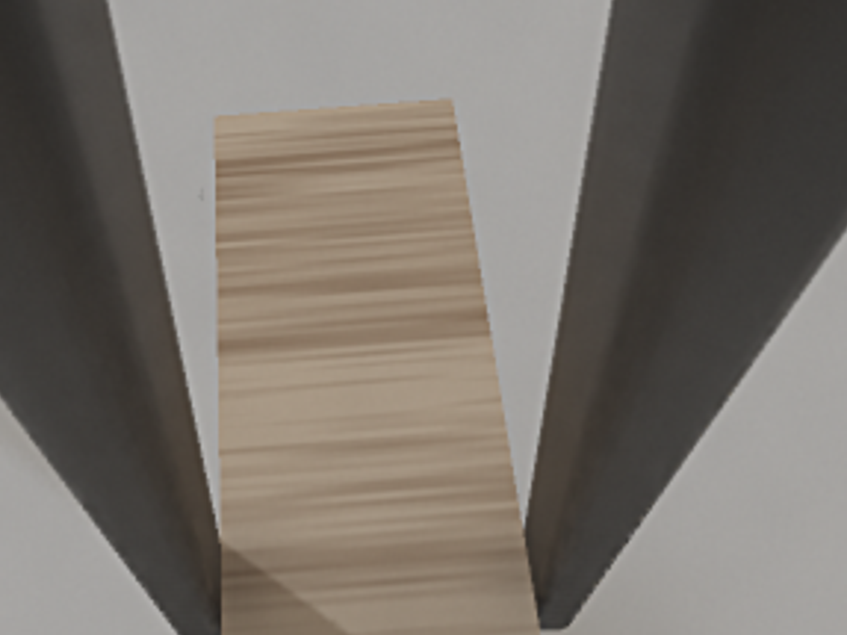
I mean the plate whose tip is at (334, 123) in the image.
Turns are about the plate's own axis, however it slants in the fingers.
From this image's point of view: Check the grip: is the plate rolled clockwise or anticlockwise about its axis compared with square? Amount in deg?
Anticlockwise, 2.1 deg
